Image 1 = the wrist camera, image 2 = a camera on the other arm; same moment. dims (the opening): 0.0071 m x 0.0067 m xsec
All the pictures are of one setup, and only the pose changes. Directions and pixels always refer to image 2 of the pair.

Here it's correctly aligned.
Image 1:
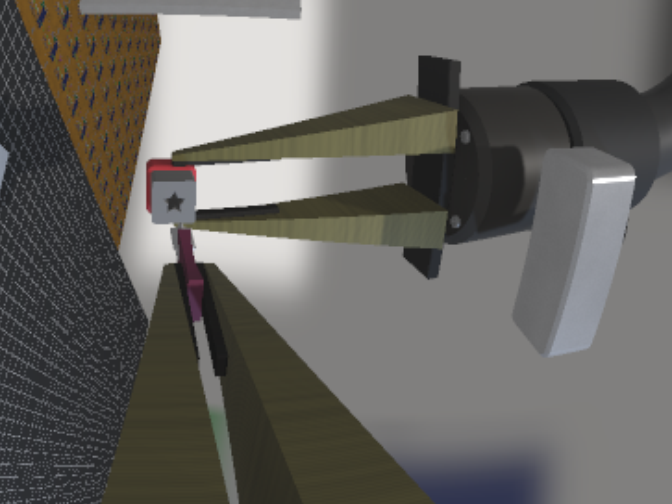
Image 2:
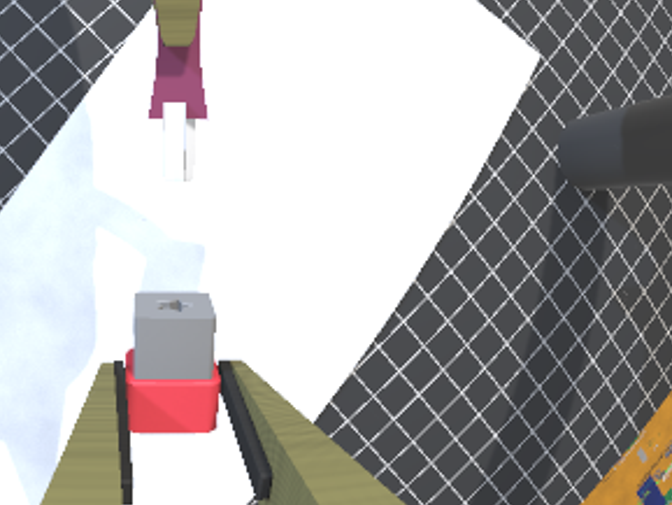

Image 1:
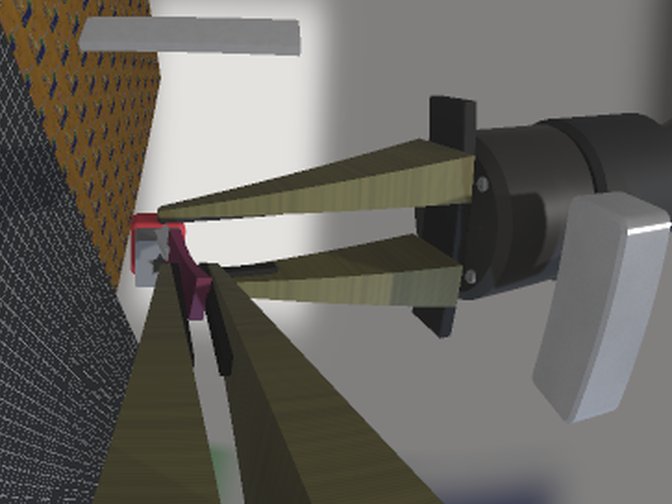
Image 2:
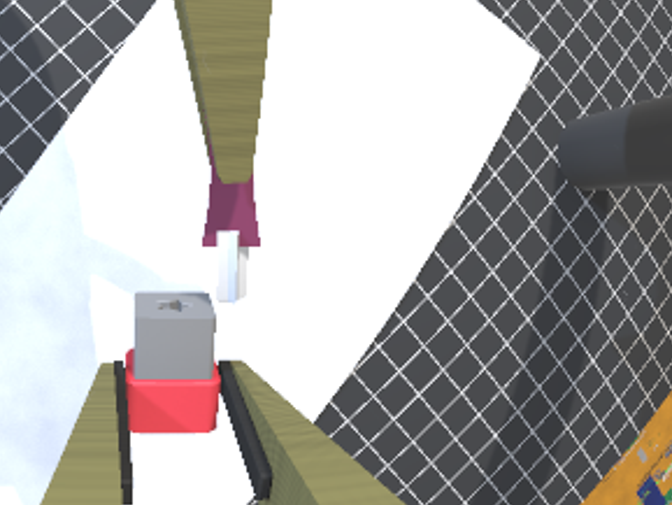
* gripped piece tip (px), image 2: (230, 298)
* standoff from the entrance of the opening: 2 mm

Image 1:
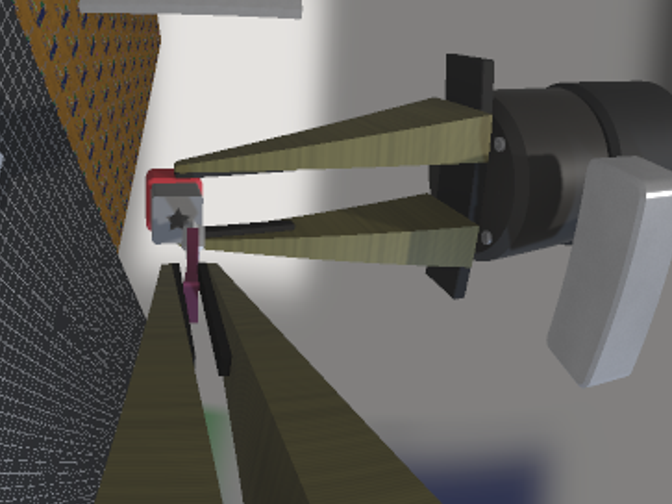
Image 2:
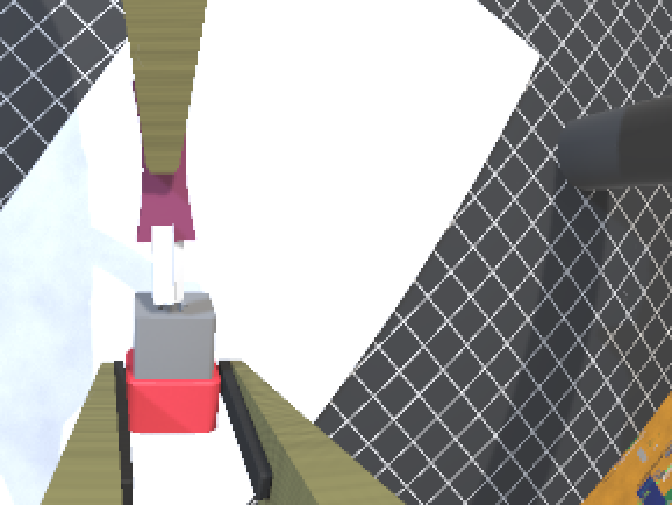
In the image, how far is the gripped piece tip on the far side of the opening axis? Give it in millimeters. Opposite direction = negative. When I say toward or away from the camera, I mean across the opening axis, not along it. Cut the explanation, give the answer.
-5
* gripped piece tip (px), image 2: (166, 302)
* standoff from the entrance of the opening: 2 mm

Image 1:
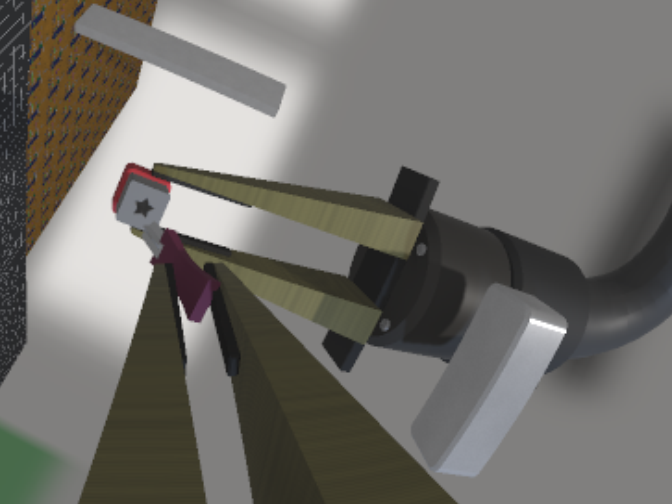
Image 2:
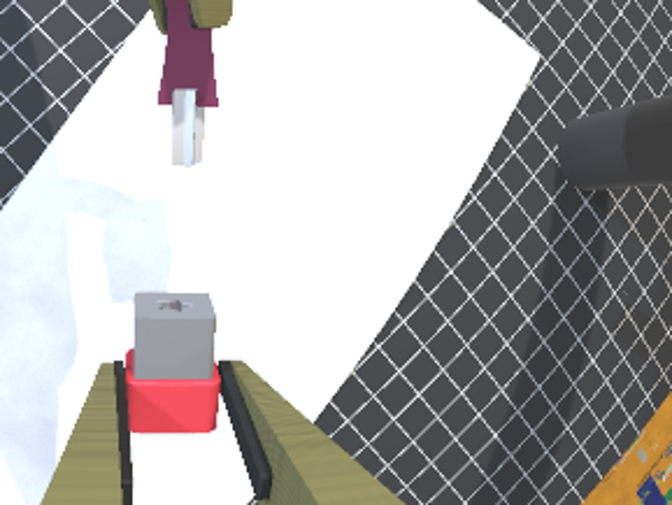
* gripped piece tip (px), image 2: (185, 163)
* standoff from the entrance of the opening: 28 mm
